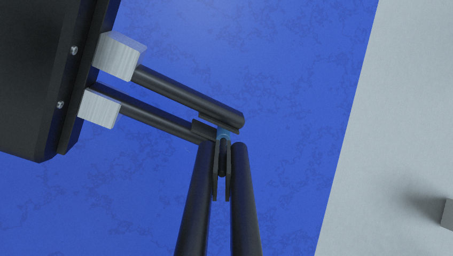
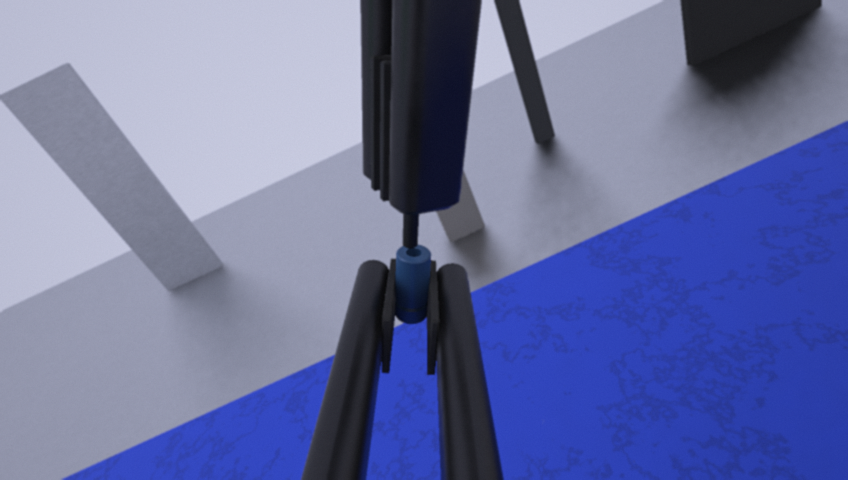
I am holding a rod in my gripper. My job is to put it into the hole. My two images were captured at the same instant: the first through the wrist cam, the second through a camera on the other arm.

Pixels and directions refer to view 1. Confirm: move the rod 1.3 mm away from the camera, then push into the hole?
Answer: Yes. It's already straight, so go ahead.
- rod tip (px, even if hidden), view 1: (223, 140)
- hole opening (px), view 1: (223, 140)
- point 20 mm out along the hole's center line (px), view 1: (222, 156)
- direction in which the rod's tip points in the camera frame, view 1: [0.01, -0.42, 0.91]
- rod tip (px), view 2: (410, 245)
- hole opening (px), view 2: (413, 252)
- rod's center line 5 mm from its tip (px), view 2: (410, 230)
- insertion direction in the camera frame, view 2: [-0.05, 0.85, 0.52]
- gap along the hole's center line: 2.6 mm
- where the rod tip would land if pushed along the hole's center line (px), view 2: (409, 253)
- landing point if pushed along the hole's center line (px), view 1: (223, 139)
